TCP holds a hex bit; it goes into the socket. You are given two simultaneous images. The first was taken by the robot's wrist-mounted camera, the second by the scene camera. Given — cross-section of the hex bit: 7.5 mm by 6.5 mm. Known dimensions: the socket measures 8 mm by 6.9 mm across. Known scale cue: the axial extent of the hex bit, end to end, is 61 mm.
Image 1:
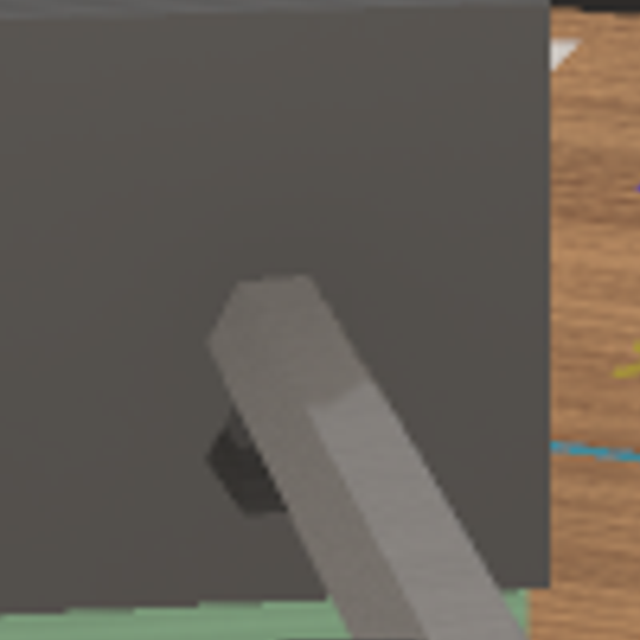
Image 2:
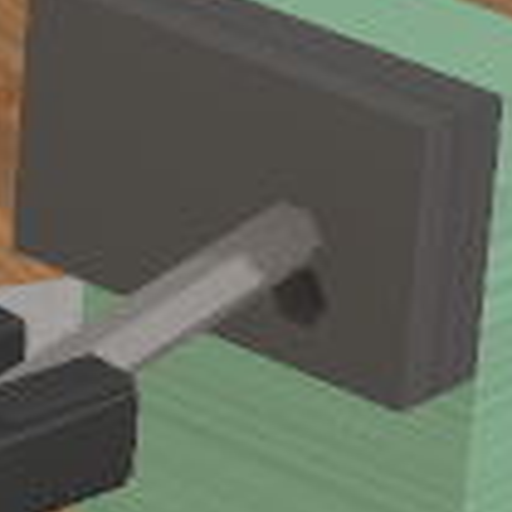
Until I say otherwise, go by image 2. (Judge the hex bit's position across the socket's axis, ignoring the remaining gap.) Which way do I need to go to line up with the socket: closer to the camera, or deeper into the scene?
Deeper into the scene.
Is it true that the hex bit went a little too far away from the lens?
No
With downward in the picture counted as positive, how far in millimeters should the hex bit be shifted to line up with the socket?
+6.4 mm
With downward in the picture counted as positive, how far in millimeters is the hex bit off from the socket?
-6.4 mm
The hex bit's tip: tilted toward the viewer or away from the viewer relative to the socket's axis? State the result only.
Away
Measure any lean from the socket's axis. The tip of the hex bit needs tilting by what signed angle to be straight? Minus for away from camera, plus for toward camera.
+8°
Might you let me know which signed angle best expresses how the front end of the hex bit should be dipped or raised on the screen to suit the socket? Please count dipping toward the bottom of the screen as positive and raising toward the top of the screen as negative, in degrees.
+5°
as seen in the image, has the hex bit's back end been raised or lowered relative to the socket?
it's been lowered.
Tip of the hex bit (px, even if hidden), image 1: [274, 332]
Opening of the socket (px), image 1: [277, 456]
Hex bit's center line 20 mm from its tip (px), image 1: [356, 485]
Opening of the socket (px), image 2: [298, 294]
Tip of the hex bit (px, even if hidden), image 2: [294, 233]
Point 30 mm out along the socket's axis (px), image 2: [117, 375]
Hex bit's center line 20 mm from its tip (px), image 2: [198, 293]
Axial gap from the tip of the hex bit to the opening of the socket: 1.9 mm
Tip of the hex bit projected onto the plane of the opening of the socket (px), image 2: [305, 228]
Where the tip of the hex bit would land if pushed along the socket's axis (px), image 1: [272, 319]
